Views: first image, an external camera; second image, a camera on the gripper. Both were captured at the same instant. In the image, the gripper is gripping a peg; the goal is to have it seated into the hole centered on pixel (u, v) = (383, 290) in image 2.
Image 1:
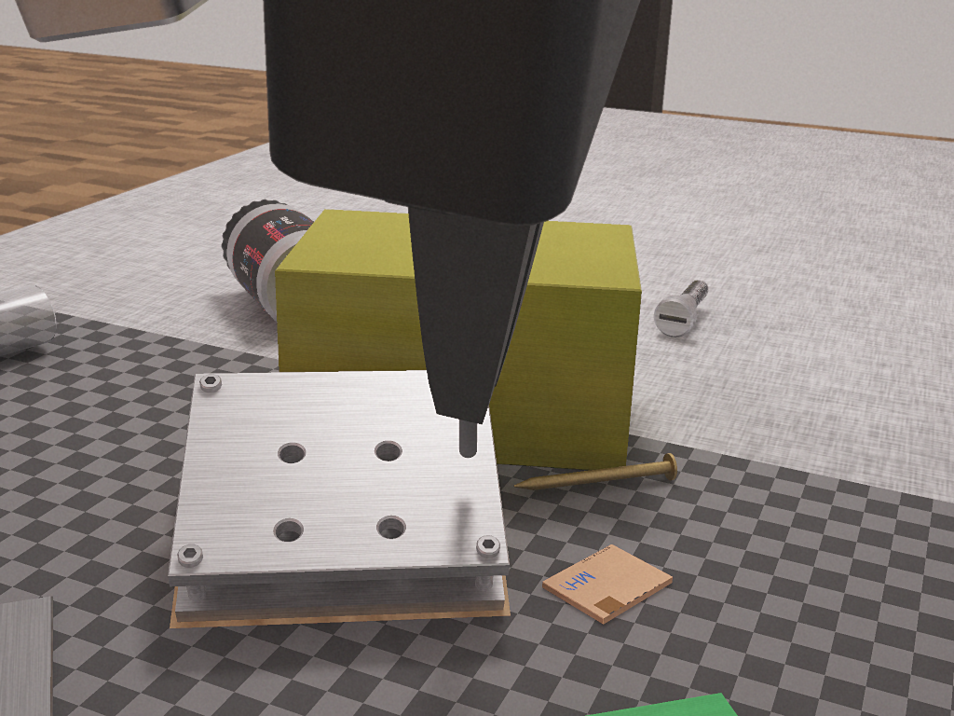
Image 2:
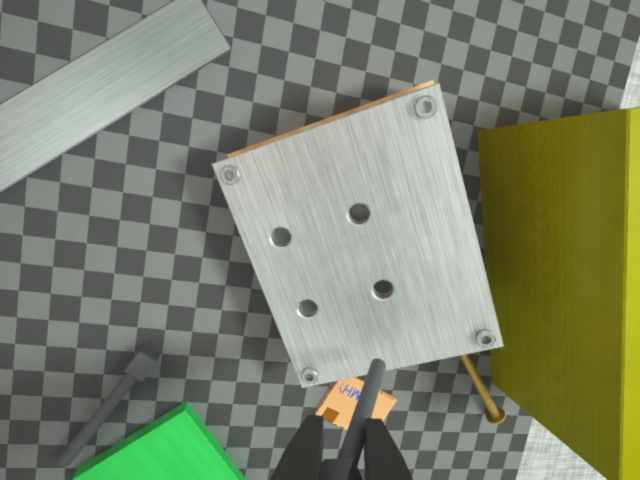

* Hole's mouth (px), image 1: (388, 450)
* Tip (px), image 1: (468, 450)
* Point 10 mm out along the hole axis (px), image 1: (388, 427)
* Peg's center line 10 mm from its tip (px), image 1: (468, 431)
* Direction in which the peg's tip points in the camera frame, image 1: [-0.01, 0.59, 0.81]
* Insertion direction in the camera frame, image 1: [-0.06, 0.72, 0.69]
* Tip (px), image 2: (378, 365)
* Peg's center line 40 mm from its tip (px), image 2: (350, 453)
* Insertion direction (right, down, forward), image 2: [0.13, -0.30, 0.95]
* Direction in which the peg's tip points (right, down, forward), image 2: [0.31, -0.27, 0.91]
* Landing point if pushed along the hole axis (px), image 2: (378, 350)
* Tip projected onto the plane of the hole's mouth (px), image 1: (466, 470)
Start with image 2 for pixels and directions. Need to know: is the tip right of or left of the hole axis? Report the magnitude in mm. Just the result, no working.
Left, 2.3 mm
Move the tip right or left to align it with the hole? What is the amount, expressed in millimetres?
Right, 2.3 mm
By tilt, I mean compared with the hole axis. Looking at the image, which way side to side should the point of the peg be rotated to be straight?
Left
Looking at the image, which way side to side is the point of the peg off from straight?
Right
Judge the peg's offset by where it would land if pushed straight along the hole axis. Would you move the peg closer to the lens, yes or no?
Yes
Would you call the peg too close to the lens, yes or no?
No
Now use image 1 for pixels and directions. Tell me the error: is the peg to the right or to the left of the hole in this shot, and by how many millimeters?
To the right, 23.3 millimeters
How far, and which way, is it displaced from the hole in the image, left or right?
23.3 mm right
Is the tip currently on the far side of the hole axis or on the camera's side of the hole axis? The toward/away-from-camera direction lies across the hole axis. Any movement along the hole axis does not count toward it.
Camera's side
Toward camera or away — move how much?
6.3 mm away from the camera.
